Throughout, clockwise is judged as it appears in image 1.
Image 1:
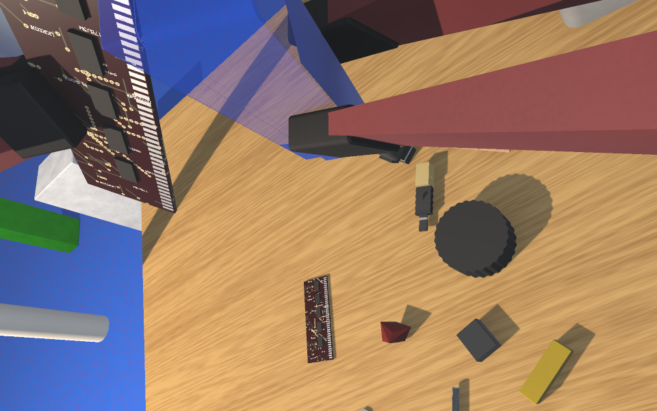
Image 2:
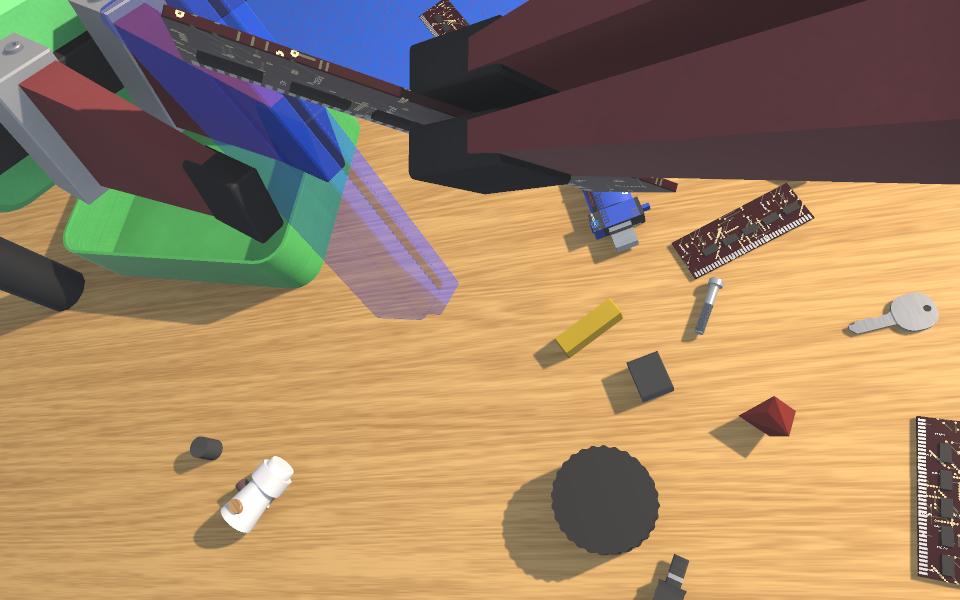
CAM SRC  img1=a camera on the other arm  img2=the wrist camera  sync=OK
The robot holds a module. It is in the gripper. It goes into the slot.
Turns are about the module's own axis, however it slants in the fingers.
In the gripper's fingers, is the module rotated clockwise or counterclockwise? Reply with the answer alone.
Counterclockwise
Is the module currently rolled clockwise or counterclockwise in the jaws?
Counterclockwise
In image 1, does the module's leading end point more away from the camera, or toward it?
Toward
